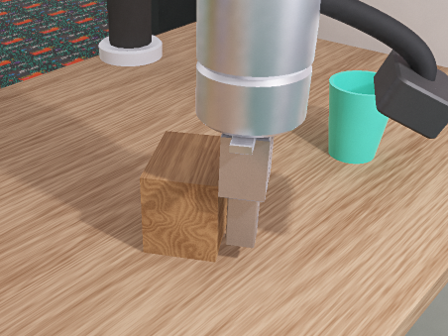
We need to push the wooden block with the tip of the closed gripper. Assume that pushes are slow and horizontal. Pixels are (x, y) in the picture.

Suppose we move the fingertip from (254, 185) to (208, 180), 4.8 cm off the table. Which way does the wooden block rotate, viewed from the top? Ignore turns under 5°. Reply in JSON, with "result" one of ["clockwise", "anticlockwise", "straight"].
{"result": "straight"}
